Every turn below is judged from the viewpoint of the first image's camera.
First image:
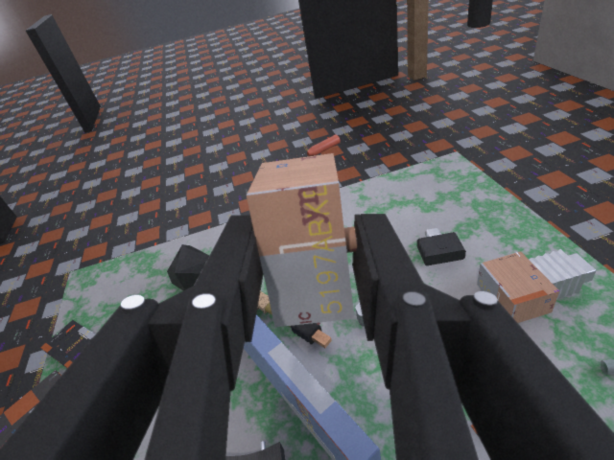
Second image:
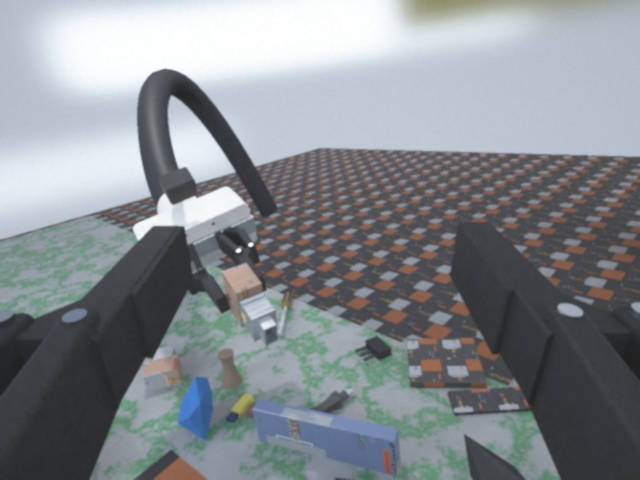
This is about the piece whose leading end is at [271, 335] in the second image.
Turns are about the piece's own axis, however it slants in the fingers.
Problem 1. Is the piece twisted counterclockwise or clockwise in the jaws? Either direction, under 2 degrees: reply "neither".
Counterclockwise
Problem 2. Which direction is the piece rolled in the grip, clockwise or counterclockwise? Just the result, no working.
Counterclockwise
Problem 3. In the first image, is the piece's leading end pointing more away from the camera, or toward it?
Away
